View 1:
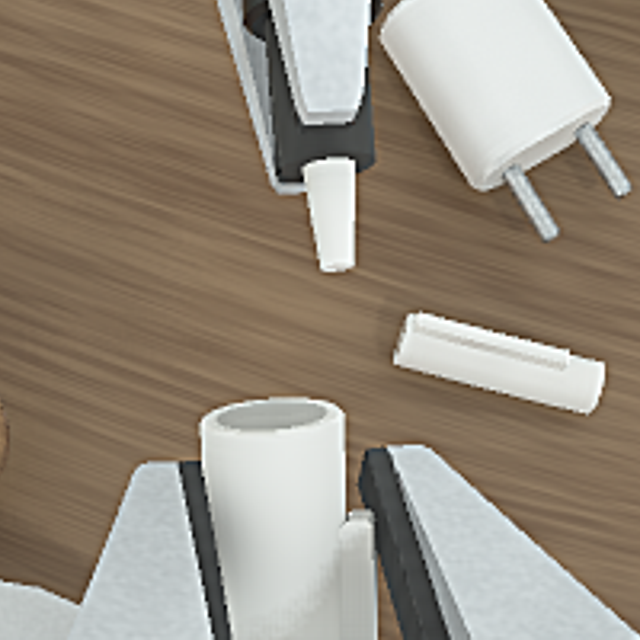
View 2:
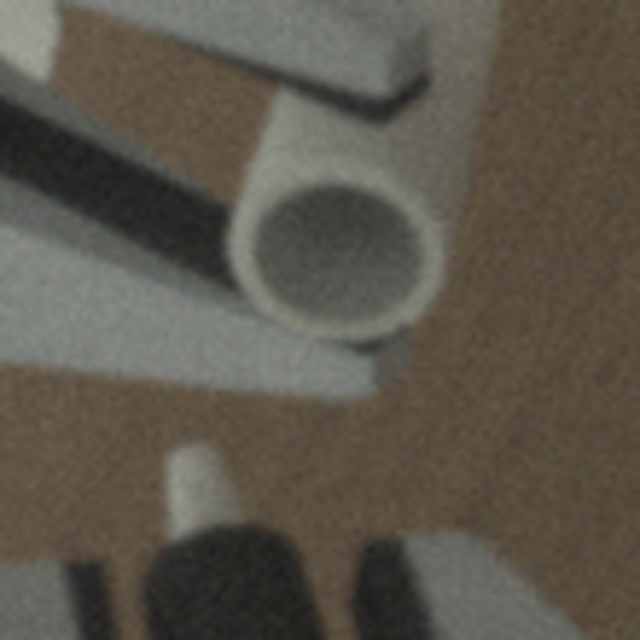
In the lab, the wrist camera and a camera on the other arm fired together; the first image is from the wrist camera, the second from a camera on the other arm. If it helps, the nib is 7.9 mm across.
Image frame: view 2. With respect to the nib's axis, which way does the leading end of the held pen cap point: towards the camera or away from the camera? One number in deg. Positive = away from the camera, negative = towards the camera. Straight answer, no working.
-9
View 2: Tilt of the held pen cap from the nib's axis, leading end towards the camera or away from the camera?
towards
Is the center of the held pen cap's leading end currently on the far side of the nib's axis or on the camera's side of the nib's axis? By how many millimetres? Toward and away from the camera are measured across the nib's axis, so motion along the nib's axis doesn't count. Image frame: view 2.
camera's side, 1.5 mm
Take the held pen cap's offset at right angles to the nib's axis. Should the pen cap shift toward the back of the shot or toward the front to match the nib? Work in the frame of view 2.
Toward the back
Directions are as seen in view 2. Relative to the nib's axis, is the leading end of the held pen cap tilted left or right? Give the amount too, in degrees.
left, 20°
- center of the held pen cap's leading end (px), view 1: (271, 415)
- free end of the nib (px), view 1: (337, 267)
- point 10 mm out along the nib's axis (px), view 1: (347, 402)
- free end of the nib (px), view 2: (192, 463)
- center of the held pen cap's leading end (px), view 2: (337, 255)
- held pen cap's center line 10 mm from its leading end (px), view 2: (367, 148)
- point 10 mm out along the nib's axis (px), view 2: (160, 329)
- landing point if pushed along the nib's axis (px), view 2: (381, 380)
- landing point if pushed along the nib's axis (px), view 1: (265, 295)
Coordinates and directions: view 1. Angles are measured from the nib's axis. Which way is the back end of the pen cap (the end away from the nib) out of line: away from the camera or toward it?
Away from the camera
